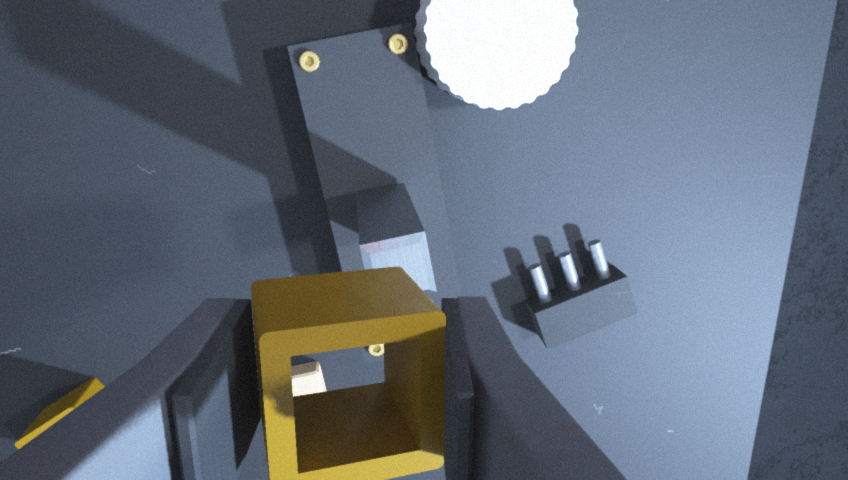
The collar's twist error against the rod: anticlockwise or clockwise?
The twist error is clockwise.

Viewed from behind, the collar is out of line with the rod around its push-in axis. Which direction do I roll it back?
Counterclockwise

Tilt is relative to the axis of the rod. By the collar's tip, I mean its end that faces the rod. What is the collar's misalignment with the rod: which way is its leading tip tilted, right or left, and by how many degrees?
Left, 11 degrees

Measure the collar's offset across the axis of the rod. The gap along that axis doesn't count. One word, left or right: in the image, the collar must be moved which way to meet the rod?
right

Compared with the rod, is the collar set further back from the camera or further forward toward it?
Further forward
